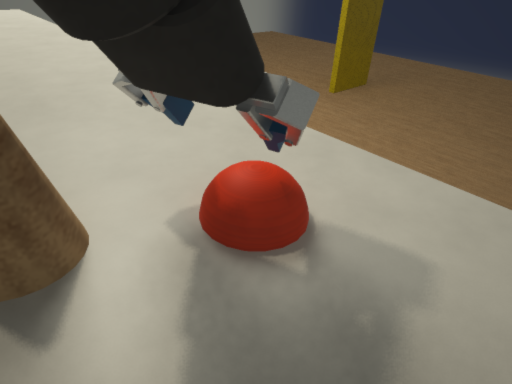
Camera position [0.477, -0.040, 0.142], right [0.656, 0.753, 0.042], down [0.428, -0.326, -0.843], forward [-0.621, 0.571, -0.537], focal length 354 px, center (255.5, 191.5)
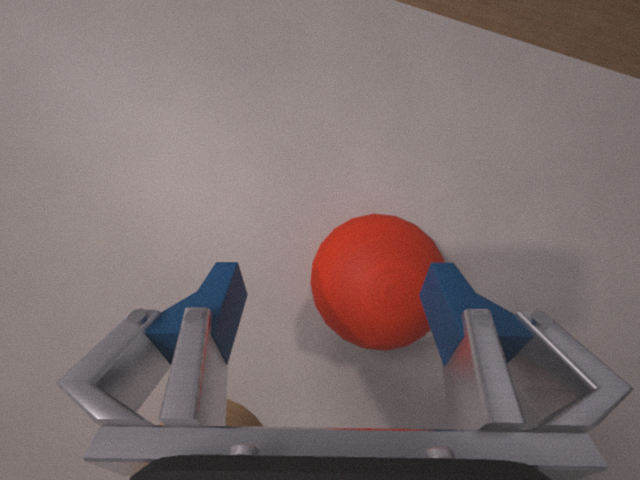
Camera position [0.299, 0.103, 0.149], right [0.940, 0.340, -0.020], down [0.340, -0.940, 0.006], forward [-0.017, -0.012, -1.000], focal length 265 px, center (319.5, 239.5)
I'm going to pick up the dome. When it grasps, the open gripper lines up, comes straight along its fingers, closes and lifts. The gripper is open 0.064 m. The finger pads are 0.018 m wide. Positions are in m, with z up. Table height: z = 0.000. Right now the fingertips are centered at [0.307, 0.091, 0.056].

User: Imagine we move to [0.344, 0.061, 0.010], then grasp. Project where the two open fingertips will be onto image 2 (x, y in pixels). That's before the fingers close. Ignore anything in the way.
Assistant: [318, 342] and [441, 343]

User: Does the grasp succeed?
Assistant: No

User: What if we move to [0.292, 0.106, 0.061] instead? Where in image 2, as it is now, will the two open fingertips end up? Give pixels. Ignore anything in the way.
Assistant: [212, 224] and [403, 224]

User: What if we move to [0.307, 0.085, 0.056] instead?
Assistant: [237, 295] and [418, 296]

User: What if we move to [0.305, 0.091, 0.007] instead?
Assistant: [269, 265] and [388, 265]

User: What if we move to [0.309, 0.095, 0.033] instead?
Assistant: [268, 265] and [414, 265]

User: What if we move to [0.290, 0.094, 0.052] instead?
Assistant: [207, 252] and [380, 253]

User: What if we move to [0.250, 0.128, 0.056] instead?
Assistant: [129, 128] and [307, 126]
